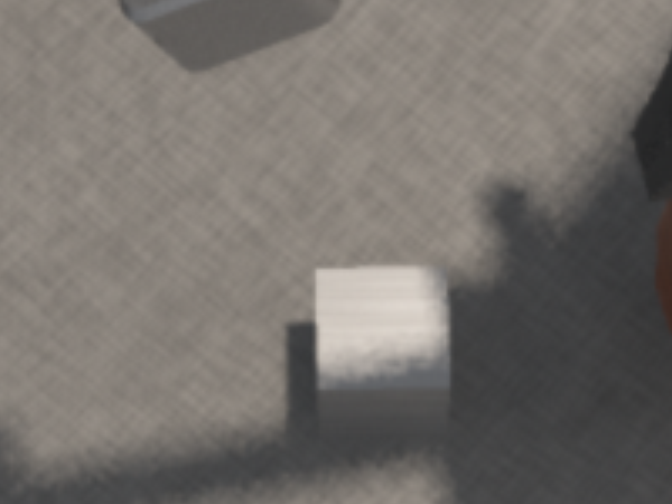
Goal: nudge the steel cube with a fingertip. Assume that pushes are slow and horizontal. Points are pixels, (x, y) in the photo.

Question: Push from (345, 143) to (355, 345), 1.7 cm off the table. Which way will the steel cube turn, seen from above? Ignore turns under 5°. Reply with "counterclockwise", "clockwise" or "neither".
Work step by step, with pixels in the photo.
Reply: In the photo, it goes mostly down.
The center of mass is at (382, 353).
The push's line passes left of the center of mass.
Pushing down, left of the center of mass, turns it counterclockwise.
Answer: counterclockwise
